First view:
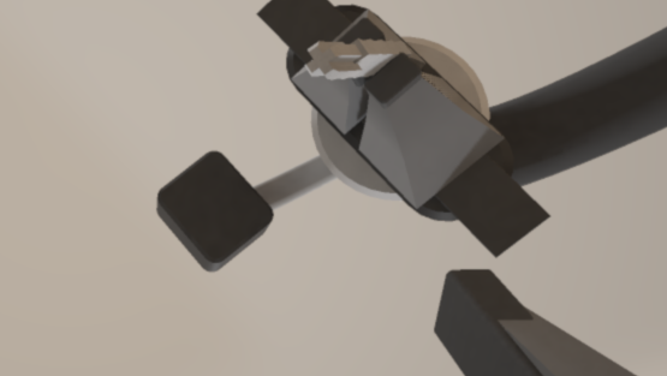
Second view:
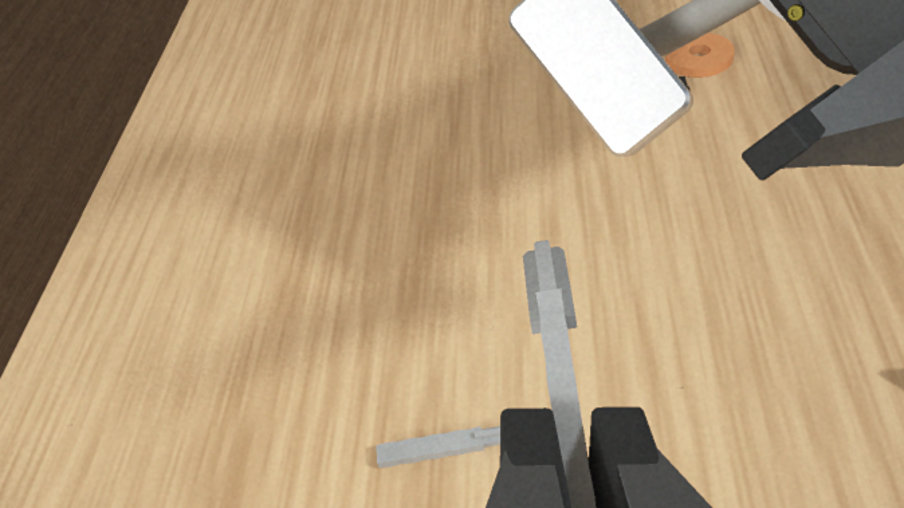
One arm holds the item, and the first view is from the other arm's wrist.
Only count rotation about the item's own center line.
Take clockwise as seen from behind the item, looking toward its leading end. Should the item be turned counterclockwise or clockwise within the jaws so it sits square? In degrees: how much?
10 degrees clockwise
